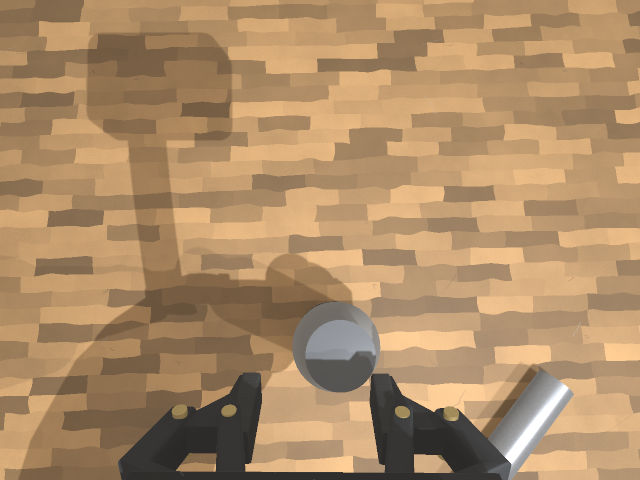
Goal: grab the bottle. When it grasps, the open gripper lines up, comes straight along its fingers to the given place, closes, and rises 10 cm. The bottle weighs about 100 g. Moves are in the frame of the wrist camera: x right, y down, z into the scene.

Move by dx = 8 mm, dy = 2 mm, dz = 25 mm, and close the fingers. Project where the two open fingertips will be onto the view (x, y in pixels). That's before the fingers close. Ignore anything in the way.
(289, 369) and (382, 370)

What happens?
It's held firmly, and lifts cleanly.
